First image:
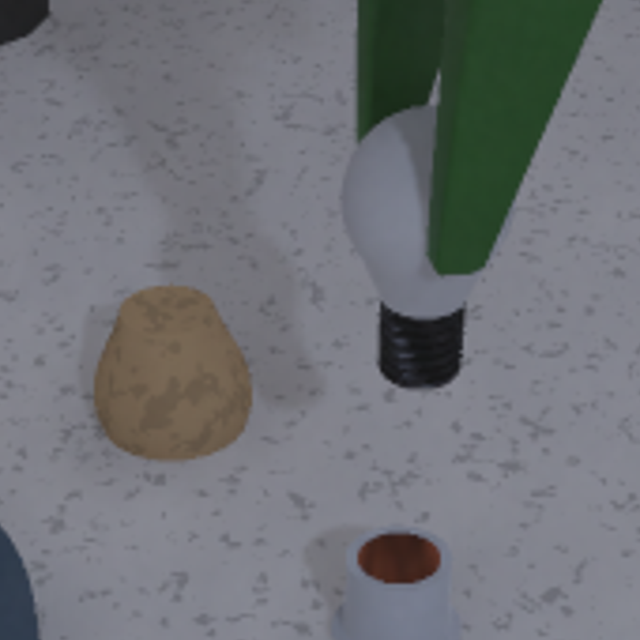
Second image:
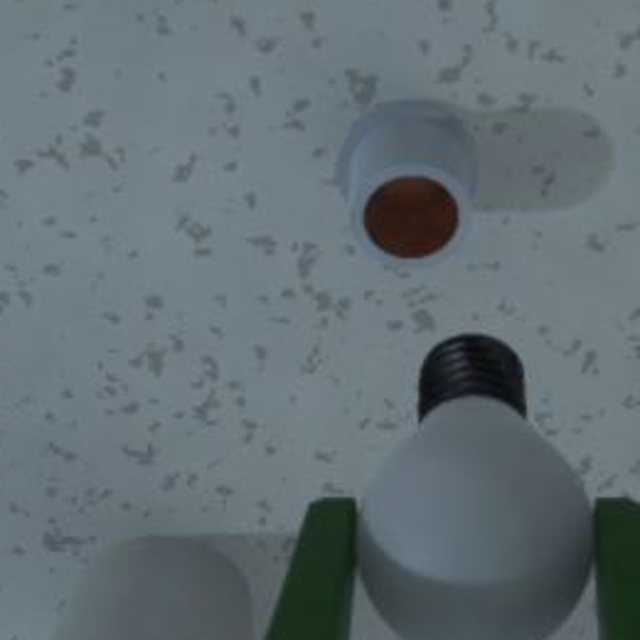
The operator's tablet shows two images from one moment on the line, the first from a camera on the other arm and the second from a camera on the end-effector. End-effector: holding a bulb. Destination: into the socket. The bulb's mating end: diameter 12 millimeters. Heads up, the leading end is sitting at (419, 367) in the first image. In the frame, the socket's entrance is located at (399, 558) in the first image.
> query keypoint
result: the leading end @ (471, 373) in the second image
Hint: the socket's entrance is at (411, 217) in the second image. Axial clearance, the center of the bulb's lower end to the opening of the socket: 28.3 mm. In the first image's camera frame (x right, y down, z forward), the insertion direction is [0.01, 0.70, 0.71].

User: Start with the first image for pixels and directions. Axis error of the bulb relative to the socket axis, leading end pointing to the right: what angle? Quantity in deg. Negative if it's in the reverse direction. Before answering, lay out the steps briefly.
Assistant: Leading end at (419, 367)
30 mm back along its center line: (429, 170)
If it were straight, that would be at (428, 163)
The difference has a component of 1.8 px to the right
At about 7.81 px/mm, that's 1.8 / 7.81 = 0.2 mm
Its tail end leans asin(0.2 / 30) = 0° that way
Answer: 0
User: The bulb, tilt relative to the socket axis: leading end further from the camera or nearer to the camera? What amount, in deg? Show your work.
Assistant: If it were straight, the bulb would be seen about 58° from end-on
It's seen about 55° from end-on
Its tail end leans 58 - 55 = 3° nearer to the camera, so its leading end points further from the camera
Answer: 3° further
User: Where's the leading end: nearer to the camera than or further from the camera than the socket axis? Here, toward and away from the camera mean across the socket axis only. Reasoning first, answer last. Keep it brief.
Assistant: The first image: leading end at (419, 367), socket at (399, 558)
The second image: leading end at (471, 373), socket at (411, 217)
Let g be the gap along the axis, d the offset away from the first image's camera, and s the offset to the right in the first image
s ≈ 1.8 mm
In the first image it looks 26.6 mm out along the axis: 0.79 g + 0.61 d = 26.6
In the second image it looks 5.6 mm across the axis (right is positive): 0.92 d - 0.39 s = 5.6
Solving: g = 28.4 mm, d = 6.8 mm
Answer: Further
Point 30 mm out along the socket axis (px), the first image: (405, 383)
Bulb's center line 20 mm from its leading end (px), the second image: (474, 495)
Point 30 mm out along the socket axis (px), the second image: (420, 355)
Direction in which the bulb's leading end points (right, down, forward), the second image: [-0.04, -0.49, 0.87]
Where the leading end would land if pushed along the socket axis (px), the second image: (455, 243)
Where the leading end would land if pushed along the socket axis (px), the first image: (412, 530)
